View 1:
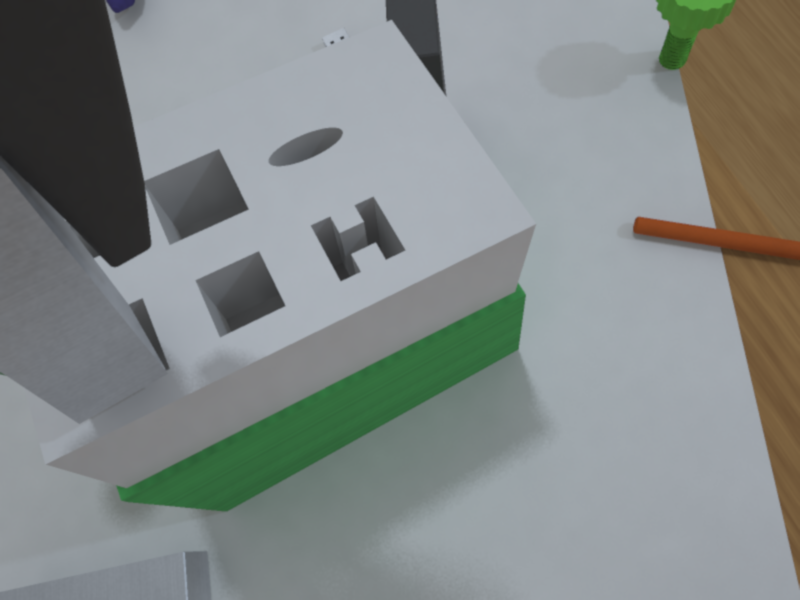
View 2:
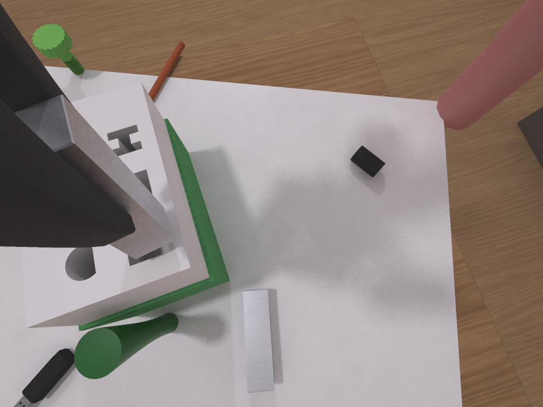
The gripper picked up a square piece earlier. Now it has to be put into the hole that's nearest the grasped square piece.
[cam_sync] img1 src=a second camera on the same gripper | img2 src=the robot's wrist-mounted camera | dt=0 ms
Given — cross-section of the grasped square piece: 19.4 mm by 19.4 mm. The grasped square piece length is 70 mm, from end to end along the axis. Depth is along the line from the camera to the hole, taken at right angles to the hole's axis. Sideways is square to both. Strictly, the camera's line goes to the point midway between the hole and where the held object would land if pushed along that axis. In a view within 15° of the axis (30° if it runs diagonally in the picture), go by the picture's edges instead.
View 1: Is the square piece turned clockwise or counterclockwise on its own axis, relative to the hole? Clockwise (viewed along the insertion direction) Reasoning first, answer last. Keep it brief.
Across its tip, its midline runs from (63, 385) to (146, 340)
Matched to the hole, that would run from (61, 380) to (148, 344)
So it's rolled about 7° counterclockwise
=> Counterclockwise
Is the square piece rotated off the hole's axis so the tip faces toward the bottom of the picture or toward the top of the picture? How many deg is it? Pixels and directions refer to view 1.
5 degrees down
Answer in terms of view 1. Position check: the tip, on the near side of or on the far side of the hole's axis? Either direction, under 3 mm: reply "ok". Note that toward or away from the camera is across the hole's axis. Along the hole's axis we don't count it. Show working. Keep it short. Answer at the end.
View 1: tip at (105, 362), hole at (114, 351)
View 2: tip at (150, 232), hole at (145, 240)
Let g be the gap along the axis, d the offset away from view 1's camera, and s the offset downward in view 1
s ≈ 2.9 mm
In view 1 it looks 0.0 mm out along the axis: 0.53 g + 0.85 d - 0.01 s = 0.0
In view 2 it looks -4.1 mm across the axis (down is positive): 0.98 d + 0.21 s = -4.1
Solving: g = 7.8 mm, d = -4.8 mm
=> Near side
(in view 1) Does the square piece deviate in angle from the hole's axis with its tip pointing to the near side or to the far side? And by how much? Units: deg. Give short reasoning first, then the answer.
Tip at (105, 362)
30 mm back along its center line: (42, 300)
If it were straight, that would be at (24, 307)
The difference has a component of 8.2 px to the near side
At about 5.0 px/mm, that's 8.2 / 5.0 = 1.6 mm
Its tail end leans asin(1.6 / 30) = 3° that way, so its tip points to the far side
=> 3 degrees to the far side
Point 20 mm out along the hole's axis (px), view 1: (69, 319)
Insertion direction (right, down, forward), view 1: [0.04, 0.40, 0.92]
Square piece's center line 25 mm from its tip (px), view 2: (122, 209)
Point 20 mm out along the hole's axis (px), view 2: (125, 228)
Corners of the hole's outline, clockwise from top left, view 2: (122, 228), (161, 215), (169, 251), (129, 266)
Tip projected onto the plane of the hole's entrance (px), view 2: (157, 236)
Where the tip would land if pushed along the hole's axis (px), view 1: (121, 373)
